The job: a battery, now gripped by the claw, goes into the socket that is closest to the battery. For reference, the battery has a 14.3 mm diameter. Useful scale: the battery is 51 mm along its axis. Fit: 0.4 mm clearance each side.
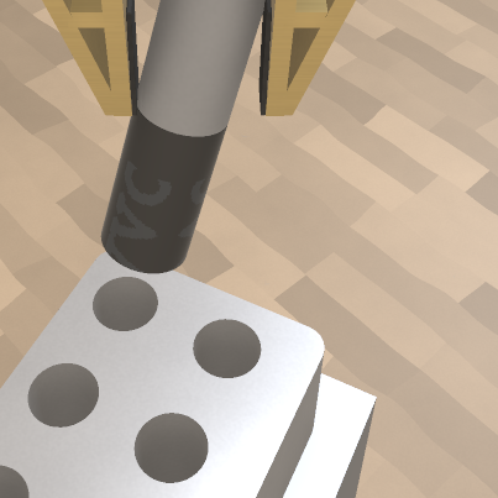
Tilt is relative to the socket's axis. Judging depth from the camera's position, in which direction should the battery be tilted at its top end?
Toward the camera's position
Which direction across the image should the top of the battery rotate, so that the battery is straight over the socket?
Left
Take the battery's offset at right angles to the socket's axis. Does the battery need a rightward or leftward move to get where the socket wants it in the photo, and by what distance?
Rightward, 3 mm
